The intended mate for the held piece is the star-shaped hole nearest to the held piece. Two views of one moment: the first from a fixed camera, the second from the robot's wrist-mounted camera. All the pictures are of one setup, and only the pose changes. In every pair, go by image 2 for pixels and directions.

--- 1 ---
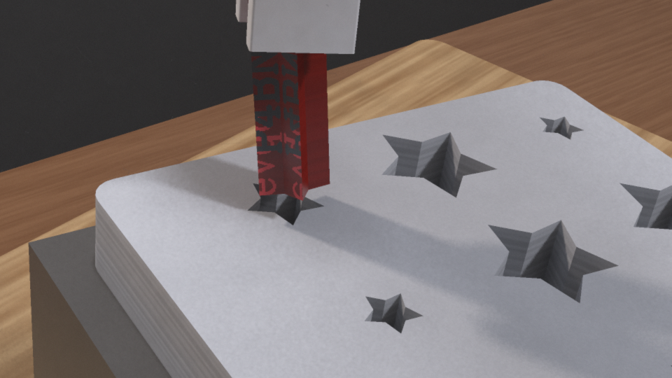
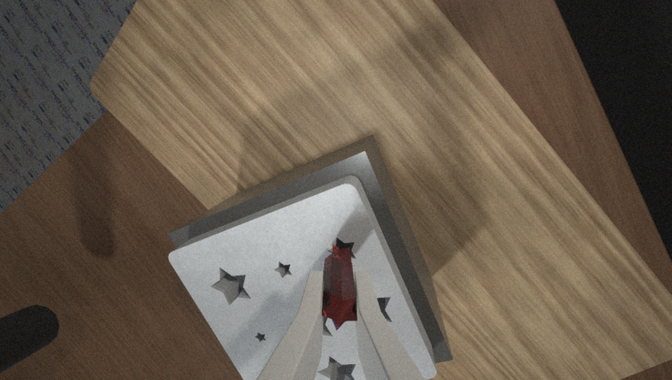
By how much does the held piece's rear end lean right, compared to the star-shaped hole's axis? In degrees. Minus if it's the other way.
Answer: 7.4
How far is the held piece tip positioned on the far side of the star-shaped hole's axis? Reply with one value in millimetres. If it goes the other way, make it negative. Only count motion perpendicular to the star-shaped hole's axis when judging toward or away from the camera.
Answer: 1.6

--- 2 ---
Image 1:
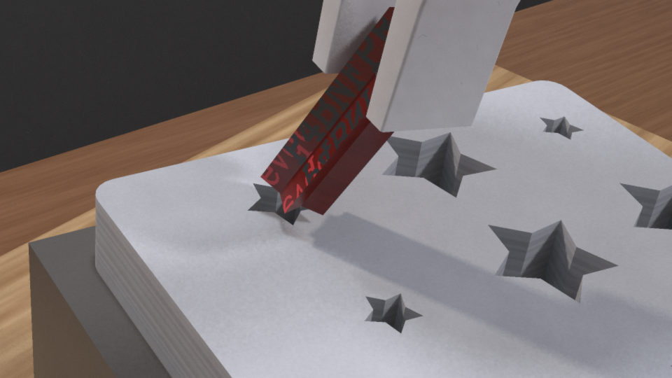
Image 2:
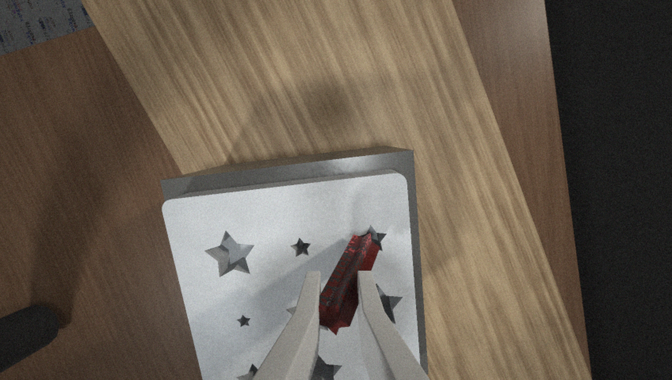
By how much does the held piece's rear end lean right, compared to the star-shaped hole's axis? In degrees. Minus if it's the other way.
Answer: -24.4
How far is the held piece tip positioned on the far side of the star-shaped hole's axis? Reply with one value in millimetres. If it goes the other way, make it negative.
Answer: -1.6
